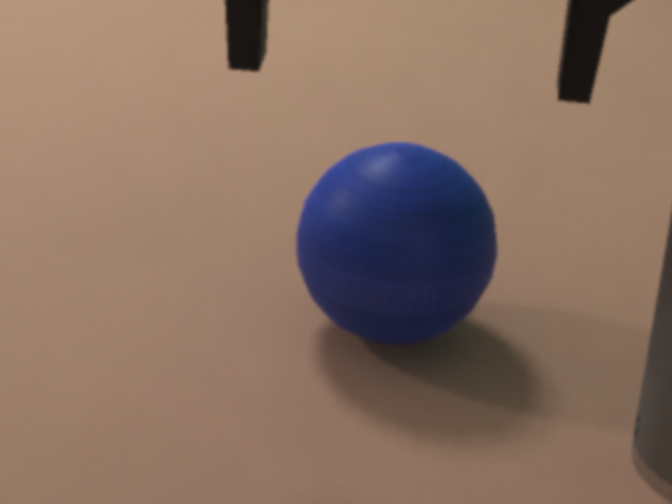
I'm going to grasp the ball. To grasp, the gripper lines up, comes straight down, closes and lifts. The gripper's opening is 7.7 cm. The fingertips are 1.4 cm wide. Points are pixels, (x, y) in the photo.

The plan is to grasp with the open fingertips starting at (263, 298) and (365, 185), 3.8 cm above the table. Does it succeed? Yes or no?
No
